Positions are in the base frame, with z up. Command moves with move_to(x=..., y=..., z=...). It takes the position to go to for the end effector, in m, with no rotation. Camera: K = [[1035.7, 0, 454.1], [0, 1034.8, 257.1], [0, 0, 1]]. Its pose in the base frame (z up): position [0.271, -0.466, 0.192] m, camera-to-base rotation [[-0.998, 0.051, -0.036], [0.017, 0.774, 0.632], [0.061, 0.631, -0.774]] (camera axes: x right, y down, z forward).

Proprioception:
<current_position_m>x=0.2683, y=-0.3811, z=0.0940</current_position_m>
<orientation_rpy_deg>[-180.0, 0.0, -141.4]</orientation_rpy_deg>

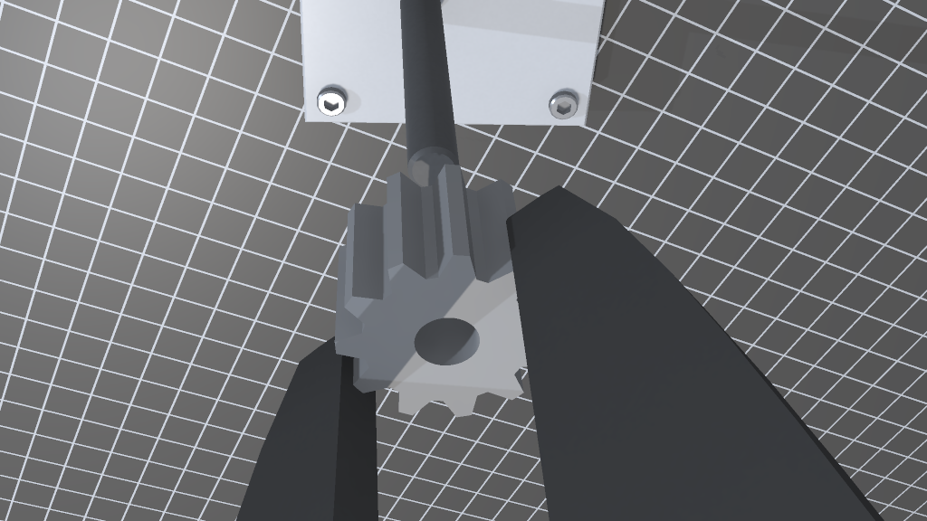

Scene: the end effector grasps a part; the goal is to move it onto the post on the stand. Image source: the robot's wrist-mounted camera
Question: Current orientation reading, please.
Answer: [-180.0, 0.0, -141.4]
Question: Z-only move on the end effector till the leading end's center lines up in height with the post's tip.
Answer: move_to(x=0.2683, y=-0.3811, z=0.0760)
